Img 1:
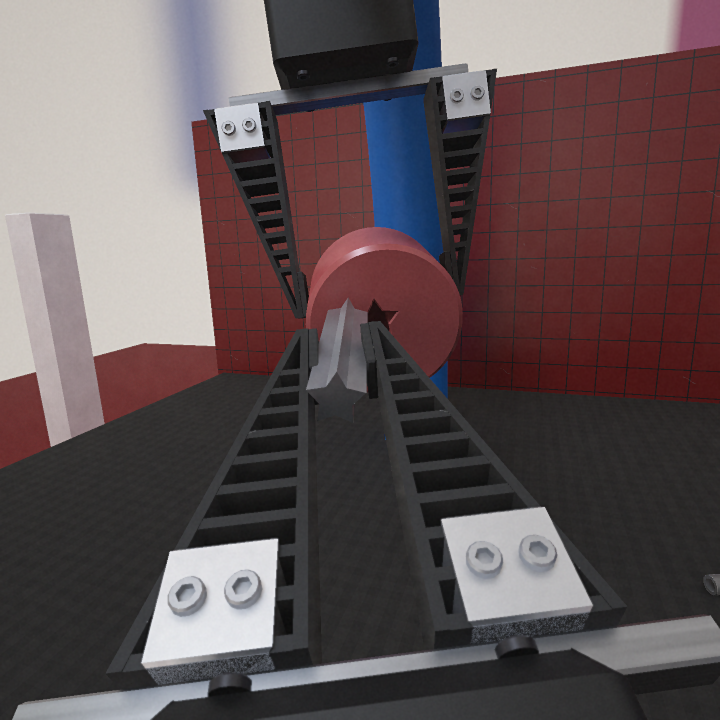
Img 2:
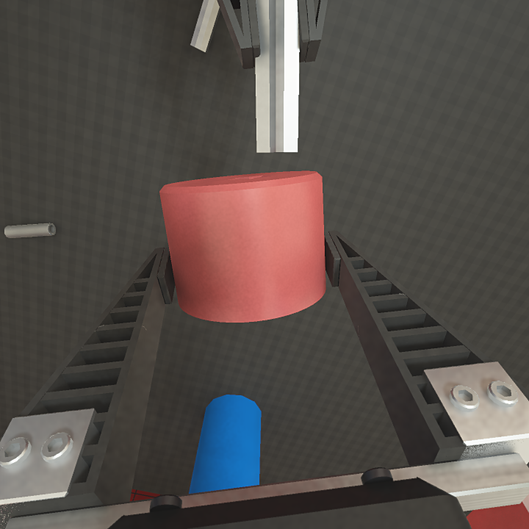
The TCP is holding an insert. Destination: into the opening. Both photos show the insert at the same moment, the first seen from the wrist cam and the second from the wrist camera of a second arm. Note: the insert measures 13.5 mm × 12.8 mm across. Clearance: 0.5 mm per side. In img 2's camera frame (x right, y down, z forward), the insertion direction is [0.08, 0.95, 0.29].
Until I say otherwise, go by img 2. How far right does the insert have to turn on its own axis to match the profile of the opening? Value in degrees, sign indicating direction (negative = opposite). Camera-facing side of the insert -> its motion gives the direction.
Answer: 10

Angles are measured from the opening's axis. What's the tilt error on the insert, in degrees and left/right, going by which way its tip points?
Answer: 4° left

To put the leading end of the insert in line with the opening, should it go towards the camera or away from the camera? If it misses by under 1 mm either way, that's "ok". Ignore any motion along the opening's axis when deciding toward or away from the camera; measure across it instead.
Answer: away

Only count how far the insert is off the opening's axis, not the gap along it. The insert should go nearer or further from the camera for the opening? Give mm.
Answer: Further, 5 mm.
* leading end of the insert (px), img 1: (347, 317)
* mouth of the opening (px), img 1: (376, 322)
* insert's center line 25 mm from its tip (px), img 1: (343, 343)
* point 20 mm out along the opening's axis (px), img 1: (382, 341)
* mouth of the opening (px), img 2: (249, 177)
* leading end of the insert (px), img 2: (277, 152)
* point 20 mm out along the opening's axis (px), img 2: (243, 117)
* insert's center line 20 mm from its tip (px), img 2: (277, 86)
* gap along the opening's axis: 8 mm
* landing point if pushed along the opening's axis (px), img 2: (279, 175)
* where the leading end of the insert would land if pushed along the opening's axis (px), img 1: (346, 310)
